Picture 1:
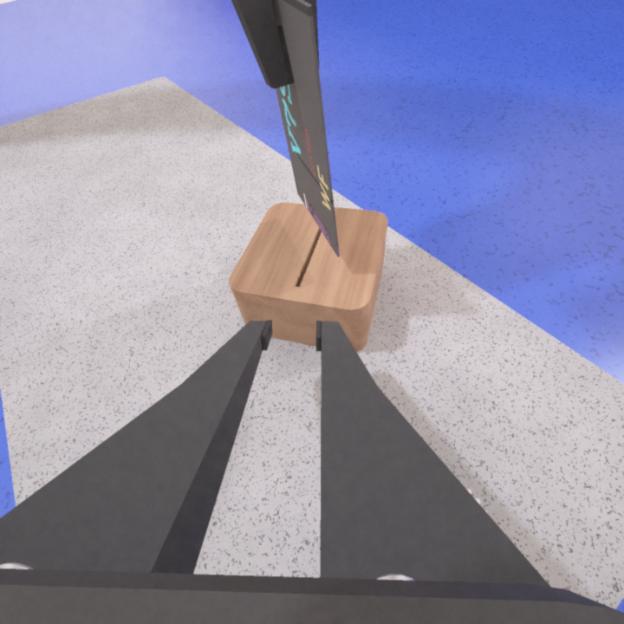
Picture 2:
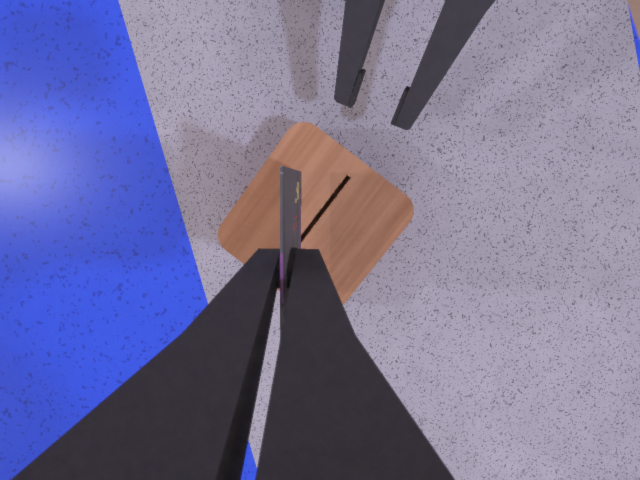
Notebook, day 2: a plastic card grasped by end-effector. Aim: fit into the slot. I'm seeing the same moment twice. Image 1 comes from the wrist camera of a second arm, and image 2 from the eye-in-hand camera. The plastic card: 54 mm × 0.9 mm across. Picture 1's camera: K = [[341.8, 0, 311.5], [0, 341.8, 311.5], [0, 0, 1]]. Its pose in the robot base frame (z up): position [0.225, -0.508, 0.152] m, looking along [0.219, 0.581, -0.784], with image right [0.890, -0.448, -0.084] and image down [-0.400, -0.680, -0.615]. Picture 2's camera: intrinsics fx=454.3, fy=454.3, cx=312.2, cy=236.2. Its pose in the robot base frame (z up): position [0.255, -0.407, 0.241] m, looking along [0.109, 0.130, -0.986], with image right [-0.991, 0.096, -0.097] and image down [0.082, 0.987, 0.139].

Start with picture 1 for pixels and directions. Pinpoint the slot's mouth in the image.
(313, 246)
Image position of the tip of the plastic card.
(316, 222)
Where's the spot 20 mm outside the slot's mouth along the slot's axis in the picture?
(309, 213)
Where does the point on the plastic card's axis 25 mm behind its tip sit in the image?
(308, 176)
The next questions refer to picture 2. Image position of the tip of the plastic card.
(300, 234)
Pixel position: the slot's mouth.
(311, 224)
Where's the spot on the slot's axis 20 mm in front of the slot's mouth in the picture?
(307, 230)
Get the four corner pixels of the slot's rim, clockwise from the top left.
(346, 175), (350, 178), (278, 272), (275, 269)
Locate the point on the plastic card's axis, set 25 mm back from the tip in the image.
(296, 242)
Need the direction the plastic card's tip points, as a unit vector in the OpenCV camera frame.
[0.03, -0.13, 0.99]
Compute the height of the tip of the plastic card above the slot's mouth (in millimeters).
11.7 mm
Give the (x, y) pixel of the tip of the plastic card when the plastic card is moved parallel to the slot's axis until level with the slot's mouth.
(303, 230)
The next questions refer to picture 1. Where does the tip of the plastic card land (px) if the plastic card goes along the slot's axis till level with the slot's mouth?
(318, 241)
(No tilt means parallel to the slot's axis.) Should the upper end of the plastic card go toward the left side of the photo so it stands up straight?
No
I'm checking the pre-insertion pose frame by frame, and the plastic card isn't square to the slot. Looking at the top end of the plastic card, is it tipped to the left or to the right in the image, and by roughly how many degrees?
To the left, about 4°
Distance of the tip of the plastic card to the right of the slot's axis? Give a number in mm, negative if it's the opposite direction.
2.9
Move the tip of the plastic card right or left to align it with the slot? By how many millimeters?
left, 2.9 mm
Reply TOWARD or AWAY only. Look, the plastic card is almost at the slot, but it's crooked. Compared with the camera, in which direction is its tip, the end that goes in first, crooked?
AWAY
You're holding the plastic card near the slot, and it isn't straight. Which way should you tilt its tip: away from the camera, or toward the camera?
toward
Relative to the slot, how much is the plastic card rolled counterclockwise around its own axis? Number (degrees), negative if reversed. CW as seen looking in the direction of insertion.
37
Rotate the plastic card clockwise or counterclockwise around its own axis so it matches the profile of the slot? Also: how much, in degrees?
clockwise, 37°
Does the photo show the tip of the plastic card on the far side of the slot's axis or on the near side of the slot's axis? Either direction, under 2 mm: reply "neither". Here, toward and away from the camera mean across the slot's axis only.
far side
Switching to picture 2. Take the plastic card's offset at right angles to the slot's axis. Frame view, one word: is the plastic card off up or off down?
down
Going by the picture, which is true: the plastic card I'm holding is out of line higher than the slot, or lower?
lower
